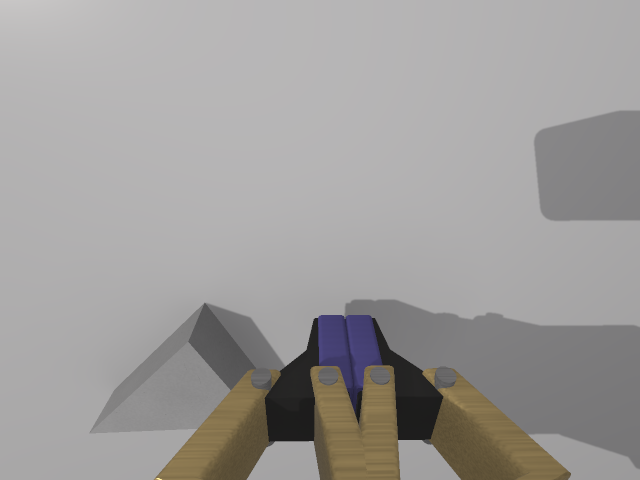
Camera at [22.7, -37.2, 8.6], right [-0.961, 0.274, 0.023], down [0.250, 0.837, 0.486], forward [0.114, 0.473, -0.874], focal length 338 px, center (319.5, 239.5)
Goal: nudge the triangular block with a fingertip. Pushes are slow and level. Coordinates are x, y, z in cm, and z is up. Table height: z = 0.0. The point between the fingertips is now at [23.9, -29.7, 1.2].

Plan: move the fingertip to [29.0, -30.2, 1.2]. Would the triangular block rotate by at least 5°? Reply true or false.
true

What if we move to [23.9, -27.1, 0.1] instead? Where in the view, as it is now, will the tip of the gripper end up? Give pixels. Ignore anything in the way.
[357, 365]

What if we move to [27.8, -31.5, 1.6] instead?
[191, 334]
